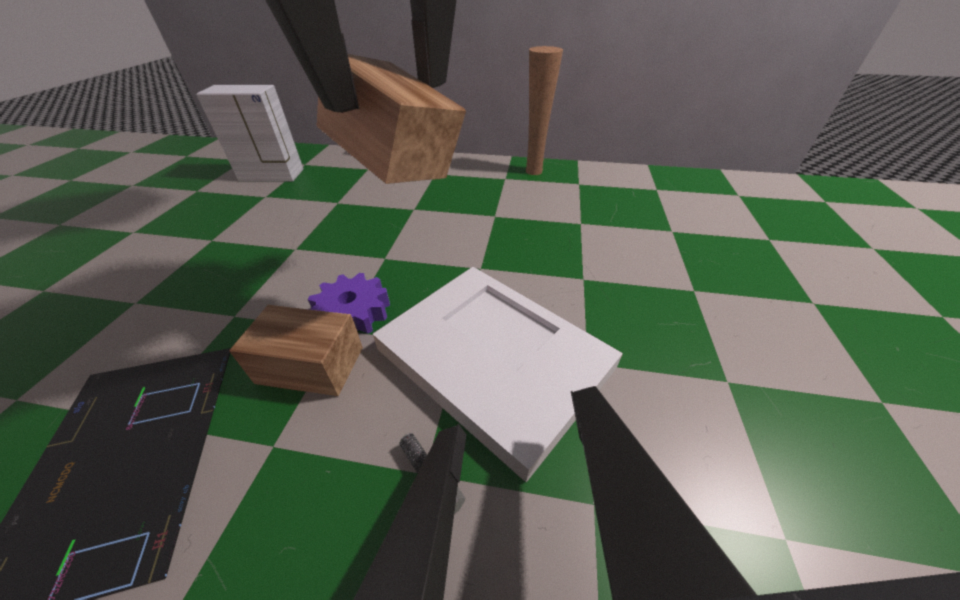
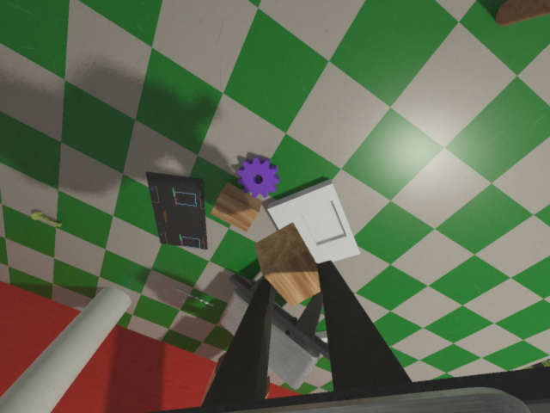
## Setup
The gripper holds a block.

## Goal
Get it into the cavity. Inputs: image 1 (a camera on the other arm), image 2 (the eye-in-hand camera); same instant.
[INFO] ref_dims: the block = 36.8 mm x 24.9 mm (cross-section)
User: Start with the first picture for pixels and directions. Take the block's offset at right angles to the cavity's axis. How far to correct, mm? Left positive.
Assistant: -39.0 mm
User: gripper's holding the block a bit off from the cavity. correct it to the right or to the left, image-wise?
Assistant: to the right
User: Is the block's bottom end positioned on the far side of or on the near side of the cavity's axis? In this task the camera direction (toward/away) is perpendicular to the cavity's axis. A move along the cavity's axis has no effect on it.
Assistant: far side
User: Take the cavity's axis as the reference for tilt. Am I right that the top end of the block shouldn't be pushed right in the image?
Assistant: Yes
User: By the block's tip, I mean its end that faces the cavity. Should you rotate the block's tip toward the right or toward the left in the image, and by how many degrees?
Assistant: Toward the right, 20°
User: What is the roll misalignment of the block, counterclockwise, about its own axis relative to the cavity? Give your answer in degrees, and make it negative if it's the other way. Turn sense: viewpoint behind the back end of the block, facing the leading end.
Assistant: 0
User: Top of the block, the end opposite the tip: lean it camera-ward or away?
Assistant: Camera-ward
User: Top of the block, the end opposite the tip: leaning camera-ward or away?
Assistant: Away
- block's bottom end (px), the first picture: (382, 153)
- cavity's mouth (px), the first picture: (500, 323)
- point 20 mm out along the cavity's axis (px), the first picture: (501, 289)
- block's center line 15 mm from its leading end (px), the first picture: (390, 106)
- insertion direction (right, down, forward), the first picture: [0.01, 0.72, 0.69]
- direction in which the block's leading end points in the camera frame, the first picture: [-0.33, 0.72, 0.61]
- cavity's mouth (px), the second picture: (324, 224)
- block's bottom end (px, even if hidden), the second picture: (286, 251)
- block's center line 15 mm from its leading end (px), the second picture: (294, 270)
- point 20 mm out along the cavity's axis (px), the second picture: (326, 237)
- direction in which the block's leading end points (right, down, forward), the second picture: [-0.26, -0.52, 0.81]
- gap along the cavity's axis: 69.5 mm
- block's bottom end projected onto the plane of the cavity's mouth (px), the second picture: (288, 198)
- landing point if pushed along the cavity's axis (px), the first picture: (411, 304)
